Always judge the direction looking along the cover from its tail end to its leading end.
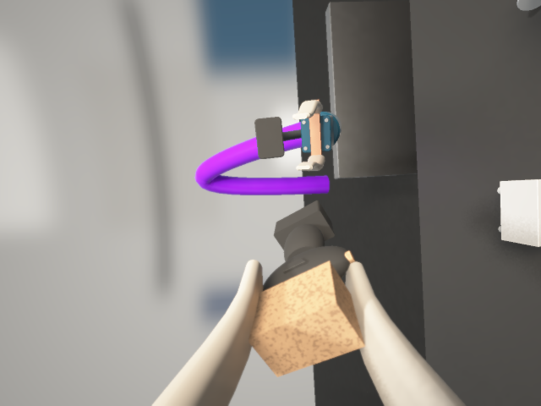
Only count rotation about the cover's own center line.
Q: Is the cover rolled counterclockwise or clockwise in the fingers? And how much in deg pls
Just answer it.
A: Counterclockwise, 31°
